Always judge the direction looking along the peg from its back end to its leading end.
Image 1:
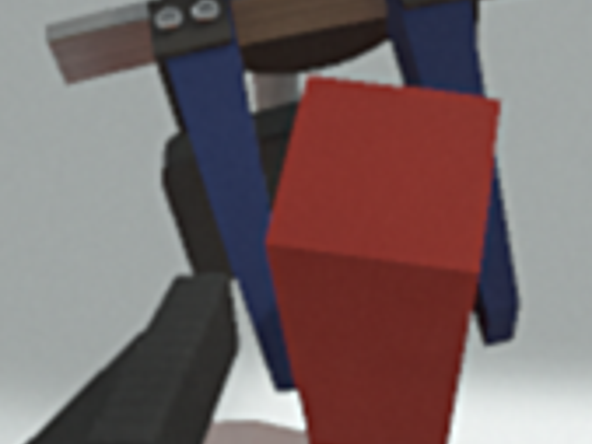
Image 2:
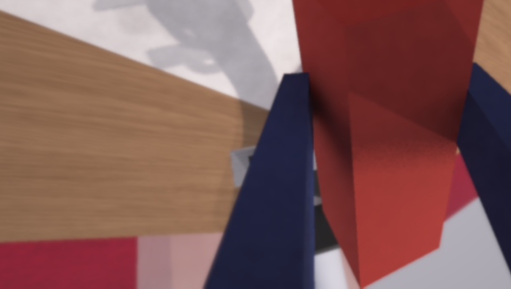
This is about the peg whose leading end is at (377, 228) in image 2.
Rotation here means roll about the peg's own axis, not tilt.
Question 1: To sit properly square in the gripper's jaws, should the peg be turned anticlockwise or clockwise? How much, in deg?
22 degrees clockwise

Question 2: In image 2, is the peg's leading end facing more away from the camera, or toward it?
away
